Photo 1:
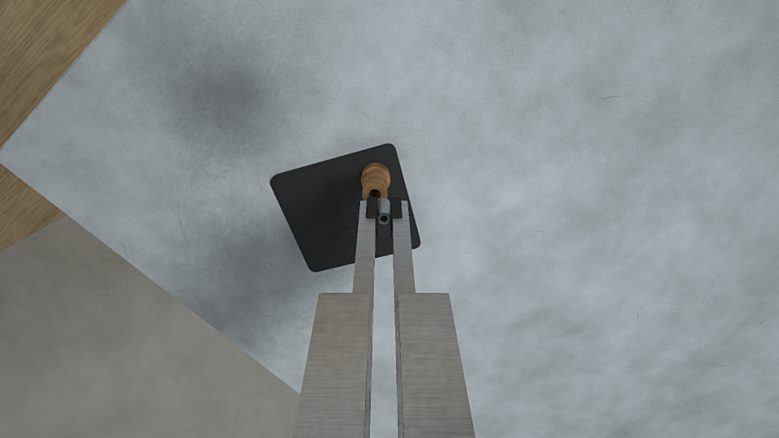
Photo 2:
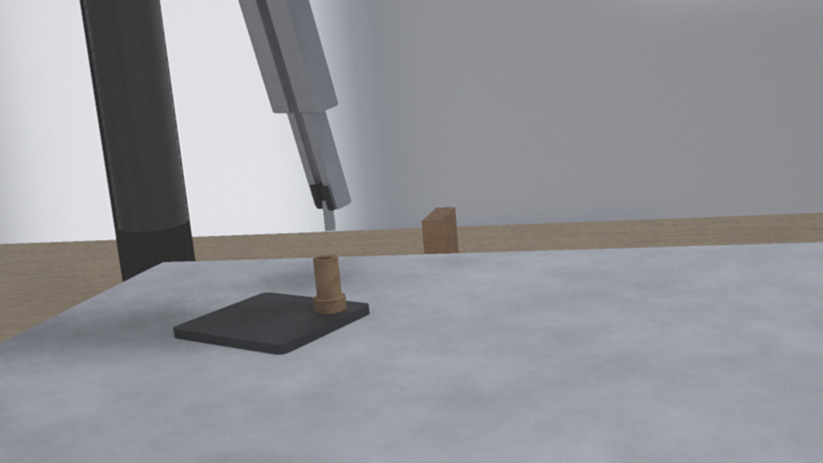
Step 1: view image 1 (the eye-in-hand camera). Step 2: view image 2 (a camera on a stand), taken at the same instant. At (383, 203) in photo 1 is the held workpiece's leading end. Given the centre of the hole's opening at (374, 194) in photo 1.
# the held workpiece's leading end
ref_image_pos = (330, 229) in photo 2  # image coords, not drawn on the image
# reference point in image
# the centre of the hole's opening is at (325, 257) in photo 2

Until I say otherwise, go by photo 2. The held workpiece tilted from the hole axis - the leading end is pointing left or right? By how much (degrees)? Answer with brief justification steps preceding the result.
Leading end at (330, 229)
10 mm back along its center line: (328, 212)
If it were straight, that would be at (328, 212)
The difference has a component of 0.0 px right
At about 1.84 px/mm, that's 0.0 / 1.84 = 0.0 mm
Its tail end leans asin(0.0 / 10) = 0° that way
So: 0°
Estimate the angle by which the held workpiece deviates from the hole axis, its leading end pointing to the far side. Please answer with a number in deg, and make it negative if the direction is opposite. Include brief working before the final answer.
If it were straight, the held workpiece would be seen about 79° from end-on
It's seen about 79° from end-on
Its tail end leans 79 - 79 = 0°
So: 0
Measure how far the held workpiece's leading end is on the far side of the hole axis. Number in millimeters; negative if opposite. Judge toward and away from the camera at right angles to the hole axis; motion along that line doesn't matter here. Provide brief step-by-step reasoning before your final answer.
Photo 2: leading end at (330, 229), hole at (325, 257)
Photo 1: leading end at (383, 203), hole at (374, 194)
Let g be the gap along the axis, d the offset away from photo 2's camera, and s the offset to the right in photo 2
s ≈ 4.5 mm
In photo 2 it looks 14.9 mm out along the axis: 0.98 g + 0.22 d = 14.9
In photo 1 it looks 5.0 mm across the axis (right is positive): -0.87 d + 0.5 s = 5.0
Solving: g = 15.9 mm, d = -3.2 mm
So: -3.2
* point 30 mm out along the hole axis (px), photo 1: (373, 219)
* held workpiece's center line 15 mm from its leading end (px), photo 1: (383, 216)
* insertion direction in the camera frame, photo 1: [0.00, -0.45, 0.89]
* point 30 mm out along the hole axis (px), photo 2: (319, 204)
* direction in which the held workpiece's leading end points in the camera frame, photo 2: [0.08, 0.98, 0.20]
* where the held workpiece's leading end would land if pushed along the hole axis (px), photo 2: (333, 258)
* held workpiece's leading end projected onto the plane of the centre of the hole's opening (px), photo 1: (383, 191)
